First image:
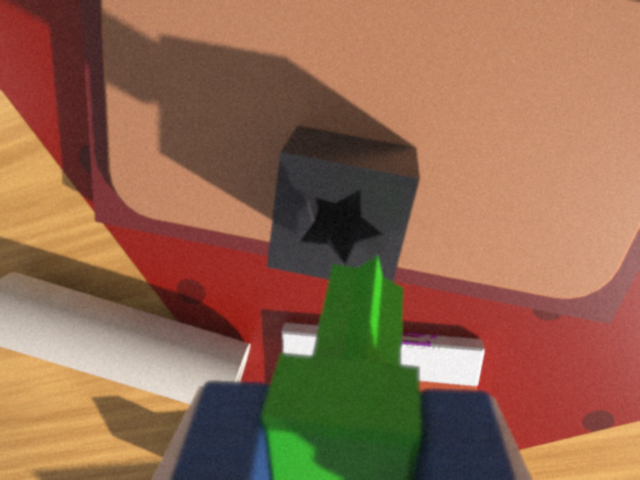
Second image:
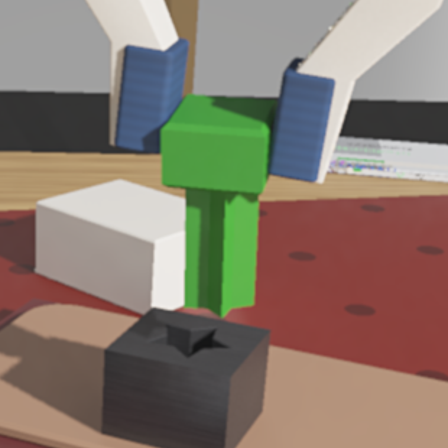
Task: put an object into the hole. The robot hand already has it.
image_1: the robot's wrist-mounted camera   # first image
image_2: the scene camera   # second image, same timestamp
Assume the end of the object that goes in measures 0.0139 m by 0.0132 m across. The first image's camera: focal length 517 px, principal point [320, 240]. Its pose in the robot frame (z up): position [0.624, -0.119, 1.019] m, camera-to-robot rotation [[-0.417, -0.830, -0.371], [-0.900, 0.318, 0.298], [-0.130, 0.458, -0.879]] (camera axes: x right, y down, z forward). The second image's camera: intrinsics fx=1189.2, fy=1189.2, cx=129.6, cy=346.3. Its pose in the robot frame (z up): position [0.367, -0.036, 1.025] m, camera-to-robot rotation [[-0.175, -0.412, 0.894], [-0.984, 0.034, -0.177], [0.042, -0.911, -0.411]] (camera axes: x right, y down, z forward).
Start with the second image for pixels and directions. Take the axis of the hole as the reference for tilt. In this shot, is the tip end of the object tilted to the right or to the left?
It's tilted to the right.
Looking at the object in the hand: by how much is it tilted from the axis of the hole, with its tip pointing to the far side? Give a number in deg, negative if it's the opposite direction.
6
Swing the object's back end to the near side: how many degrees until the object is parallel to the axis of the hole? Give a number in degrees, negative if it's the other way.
-6
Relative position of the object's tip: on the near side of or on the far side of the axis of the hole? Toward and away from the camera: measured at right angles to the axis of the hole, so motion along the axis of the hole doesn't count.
near side
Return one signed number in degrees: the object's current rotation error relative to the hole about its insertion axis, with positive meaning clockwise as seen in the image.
-9
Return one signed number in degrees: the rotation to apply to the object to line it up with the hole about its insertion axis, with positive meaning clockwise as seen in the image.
9
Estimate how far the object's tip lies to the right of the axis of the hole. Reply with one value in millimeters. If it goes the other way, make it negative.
4.9
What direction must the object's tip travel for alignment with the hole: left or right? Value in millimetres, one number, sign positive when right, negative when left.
-4.9
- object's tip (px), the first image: [364, 284]
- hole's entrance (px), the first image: [338, 225]
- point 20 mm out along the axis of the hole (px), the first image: [326, 277]
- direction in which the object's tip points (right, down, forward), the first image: [0.15, -0.55, 0.82]
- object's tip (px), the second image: [217, 300]
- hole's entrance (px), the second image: [189, 339]
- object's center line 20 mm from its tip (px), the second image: [219, 207]
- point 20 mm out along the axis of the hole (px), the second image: [196, 248]
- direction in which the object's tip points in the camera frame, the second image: [0.01, 0.87, 0.50]
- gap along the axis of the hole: 11.8 mm
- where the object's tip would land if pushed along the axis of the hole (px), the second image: [212, 354]
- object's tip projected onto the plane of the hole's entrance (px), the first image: [367, 254]
